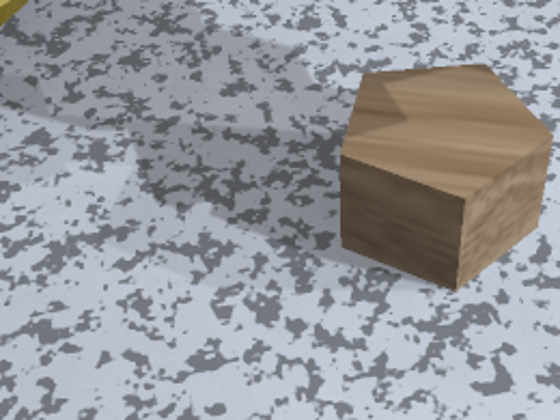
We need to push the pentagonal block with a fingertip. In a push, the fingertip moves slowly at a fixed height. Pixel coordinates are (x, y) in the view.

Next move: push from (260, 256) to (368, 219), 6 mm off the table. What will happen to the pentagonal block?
It slides along with almost no turn.

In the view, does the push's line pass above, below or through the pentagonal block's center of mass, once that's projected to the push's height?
Through it

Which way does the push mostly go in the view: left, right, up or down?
right
